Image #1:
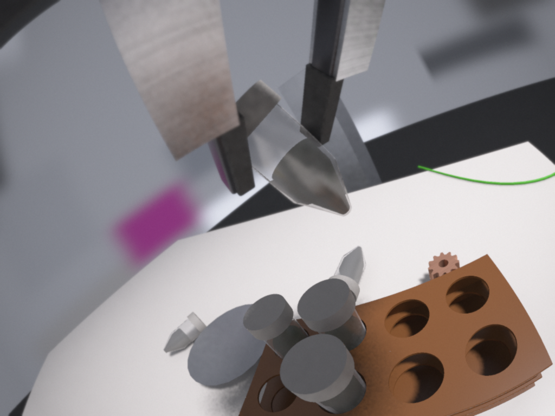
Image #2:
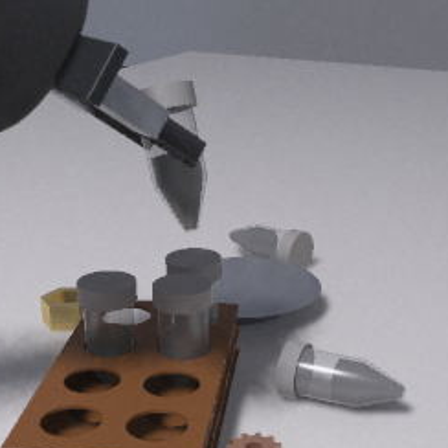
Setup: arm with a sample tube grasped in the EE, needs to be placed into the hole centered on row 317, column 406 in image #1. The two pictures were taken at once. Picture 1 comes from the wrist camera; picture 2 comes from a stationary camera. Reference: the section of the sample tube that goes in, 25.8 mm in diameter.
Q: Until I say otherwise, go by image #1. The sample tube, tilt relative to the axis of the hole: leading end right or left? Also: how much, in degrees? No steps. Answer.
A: 16.1 deg right
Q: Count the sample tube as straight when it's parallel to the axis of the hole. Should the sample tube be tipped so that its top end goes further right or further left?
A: right
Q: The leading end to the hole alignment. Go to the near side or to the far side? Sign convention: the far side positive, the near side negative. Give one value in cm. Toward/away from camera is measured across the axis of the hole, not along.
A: -1.1
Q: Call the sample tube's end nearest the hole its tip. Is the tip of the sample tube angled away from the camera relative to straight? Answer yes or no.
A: yes
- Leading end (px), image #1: (346, 210)
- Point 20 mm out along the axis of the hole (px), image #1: (400, 297)
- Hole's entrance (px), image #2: (171, 383)
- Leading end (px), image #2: (191, 231)
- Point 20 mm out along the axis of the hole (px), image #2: (170, 346)
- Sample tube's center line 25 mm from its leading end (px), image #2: (179, 177)
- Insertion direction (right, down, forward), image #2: [0.00, 0.90, 0.43]
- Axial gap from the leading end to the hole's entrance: 7.5 cm
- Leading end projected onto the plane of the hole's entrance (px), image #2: (195, 375)
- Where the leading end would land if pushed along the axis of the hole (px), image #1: (388, 310)
